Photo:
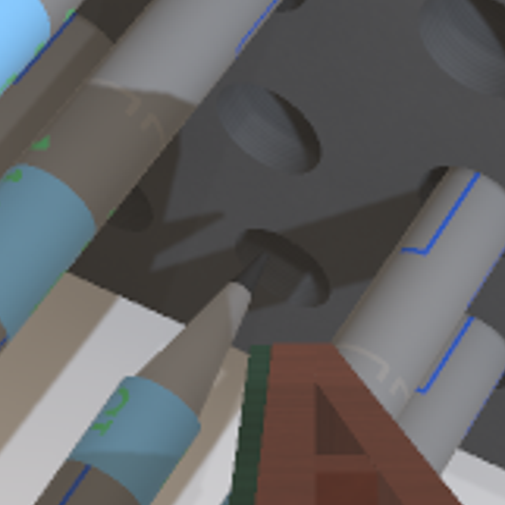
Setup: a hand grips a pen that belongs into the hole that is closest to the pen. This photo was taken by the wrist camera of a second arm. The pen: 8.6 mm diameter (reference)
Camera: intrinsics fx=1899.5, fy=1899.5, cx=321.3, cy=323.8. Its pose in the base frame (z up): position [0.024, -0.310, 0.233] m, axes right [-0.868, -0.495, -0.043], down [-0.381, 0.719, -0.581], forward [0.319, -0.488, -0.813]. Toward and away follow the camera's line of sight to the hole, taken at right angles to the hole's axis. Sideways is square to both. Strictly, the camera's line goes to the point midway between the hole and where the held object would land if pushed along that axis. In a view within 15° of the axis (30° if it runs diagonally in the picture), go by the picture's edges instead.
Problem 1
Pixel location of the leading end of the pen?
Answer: (264, 255)
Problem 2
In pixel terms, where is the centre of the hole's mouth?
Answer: (268, 129)
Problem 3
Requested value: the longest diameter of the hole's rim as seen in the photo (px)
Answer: 122
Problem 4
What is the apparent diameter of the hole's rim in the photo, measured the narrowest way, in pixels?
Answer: 66
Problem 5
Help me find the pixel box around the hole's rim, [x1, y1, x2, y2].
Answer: [216, 82, 321, 173]
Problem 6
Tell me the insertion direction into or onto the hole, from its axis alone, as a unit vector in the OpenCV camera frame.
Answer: [0.50, -0.72, 0.49]
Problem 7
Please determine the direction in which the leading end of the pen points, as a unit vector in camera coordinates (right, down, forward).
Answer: [0.49, -0.75, 0.45]
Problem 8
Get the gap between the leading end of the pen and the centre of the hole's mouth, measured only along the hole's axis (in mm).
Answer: 10.2
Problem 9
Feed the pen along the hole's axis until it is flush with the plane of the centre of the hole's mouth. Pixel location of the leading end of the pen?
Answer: (317, 182)
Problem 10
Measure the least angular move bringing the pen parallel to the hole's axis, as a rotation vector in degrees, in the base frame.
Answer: [3, 0, 0]
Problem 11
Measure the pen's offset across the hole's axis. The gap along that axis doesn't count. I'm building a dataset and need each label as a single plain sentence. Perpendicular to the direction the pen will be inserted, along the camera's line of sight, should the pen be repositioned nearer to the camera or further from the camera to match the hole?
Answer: It should be repositioned nearer to the camera.
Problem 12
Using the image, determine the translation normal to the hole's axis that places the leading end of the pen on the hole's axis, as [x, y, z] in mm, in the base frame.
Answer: [5.3, 0.0, 5.1]
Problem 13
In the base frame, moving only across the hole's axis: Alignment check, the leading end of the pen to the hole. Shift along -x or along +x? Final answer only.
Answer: +x
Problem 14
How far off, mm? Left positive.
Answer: -7.0 mm
